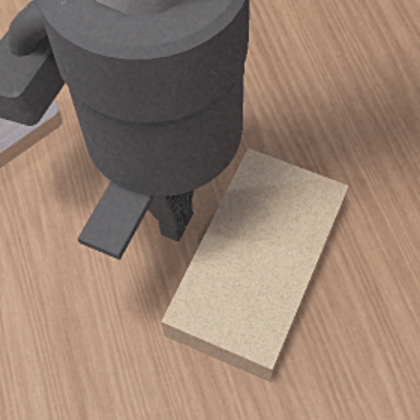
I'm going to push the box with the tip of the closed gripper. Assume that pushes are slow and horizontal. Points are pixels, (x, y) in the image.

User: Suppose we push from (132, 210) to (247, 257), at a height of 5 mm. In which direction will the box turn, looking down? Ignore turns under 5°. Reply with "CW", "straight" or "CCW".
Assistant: straight

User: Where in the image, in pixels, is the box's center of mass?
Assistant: (258, 259)

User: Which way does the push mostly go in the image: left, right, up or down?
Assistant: right
